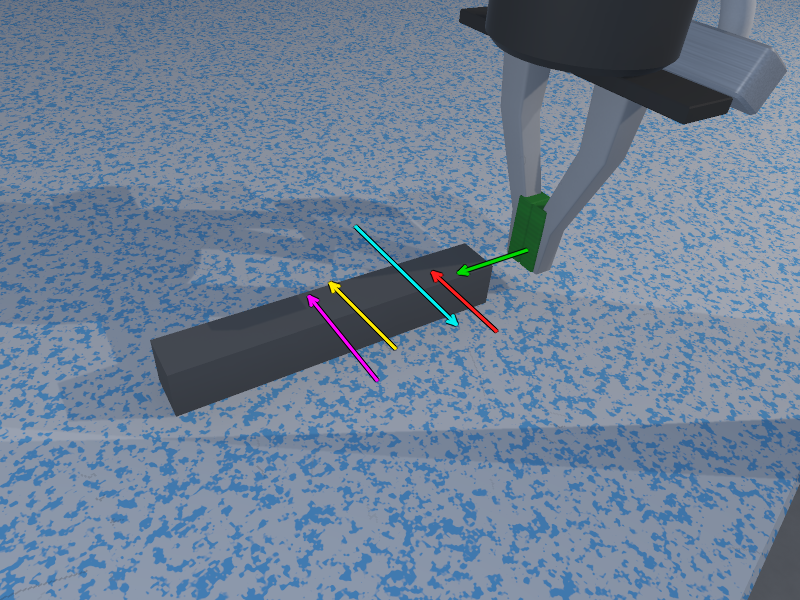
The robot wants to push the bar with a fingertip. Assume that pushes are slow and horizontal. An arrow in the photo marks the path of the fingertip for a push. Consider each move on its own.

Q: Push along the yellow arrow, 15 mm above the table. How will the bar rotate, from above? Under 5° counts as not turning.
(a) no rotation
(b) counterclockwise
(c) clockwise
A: b

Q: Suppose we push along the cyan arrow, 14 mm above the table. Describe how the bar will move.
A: It slides, and turns clockwise by about 35° (seen from above).
